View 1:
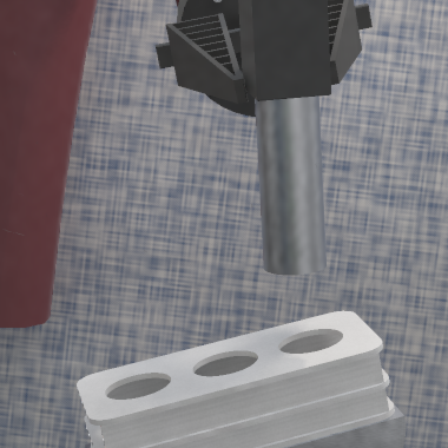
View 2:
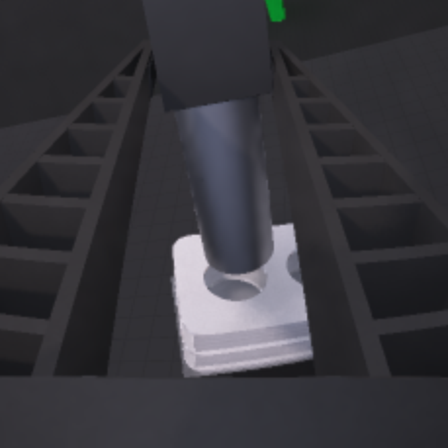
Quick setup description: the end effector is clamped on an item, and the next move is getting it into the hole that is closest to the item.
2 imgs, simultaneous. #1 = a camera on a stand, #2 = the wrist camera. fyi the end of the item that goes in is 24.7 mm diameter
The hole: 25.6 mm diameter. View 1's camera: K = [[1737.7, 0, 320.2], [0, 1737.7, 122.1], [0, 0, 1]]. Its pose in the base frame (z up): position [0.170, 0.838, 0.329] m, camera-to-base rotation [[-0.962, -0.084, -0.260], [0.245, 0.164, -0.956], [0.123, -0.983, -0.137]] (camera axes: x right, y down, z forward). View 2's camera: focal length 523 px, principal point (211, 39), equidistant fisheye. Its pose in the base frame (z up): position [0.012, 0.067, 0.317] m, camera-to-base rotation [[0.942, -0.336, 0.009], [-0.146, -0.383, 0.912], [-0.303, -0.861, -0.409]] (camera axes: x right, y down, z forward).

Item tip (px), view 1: (295, 266)
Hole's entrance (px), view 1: (310, 341)
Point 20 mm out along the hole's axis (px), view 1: (301, 292)
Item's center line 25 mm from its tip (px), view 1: (292, 204)
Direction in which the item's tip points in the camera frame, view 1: [0.04, 0.98, 0.19]
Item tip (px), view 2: (239, 248)
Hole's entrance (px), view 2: (235, 276)
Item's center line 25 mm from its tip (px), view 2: (231, 196)
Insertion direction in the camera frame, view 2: [0.00, 0.92, 0.39]
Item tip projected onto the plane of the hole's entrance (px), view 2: (236, 296)
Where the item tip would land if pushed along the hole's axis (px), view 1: (307, 332)
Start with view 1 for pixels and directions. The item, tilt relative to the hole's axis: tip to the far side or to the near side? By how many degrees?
1° to the near side
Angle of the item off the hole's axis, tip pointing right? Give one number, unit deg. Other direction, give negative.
-8
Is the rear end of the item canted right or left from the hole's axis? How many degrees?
8° right
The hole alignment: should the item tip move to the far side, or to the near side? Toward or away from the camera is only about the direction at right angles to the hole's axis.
Near side
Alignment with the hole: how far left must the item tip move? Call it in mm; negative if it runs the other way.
-0.5
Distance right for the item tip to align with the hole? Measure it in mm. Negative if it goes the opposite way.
0.5
